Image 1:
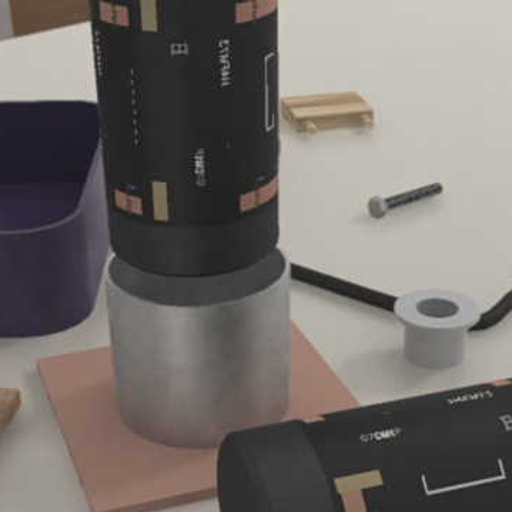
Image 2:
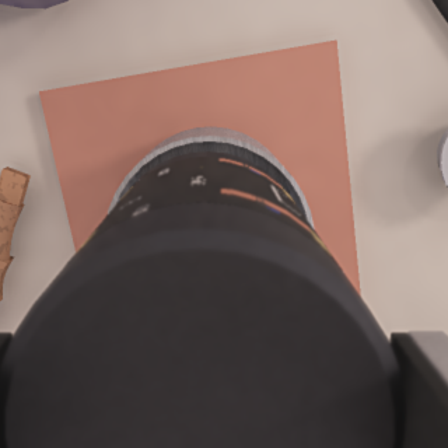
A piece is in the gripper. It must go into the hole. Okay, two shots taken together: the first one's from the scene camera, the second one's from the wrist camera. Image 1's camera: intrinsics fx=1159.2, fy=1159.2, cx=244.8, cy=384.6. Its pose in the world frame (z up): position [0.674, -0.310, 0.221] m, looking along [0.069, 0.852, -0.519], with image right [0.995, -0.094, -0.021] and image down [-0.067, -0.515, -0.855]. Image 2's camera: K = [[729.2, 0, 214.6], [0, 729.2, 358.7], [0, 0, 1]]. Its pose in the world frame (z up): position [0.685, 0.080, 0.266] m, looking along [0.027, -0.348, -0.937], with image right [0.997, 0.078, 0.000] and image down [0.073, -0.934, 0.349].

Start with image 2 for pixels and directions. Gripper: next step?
It's lined up and straight, so slide it straight in.
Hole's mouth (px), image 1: x=197, y=264
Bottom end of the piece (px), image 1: x=194, y=243
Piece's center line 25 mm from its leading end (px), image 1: x=191, y=170
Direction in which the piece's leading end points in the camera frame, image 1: [0.02, 0.85, 0.52]
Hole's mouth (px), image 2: x=209, y=246
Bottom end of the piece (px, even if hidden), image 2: x=207, y=252
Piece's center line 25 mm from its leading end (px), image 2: x=206, y=273
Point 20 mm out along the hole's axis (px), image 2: x=208, y=261
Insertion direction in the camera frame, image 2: [0.00, -0.35, 0.94]
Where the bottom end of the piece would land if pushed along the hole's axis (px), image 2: x=207, y=246
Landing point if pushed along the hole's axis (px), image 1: x=196, y=264

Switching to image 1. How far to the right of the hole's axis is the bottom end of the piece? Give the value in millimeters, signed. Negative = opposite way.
-0.4
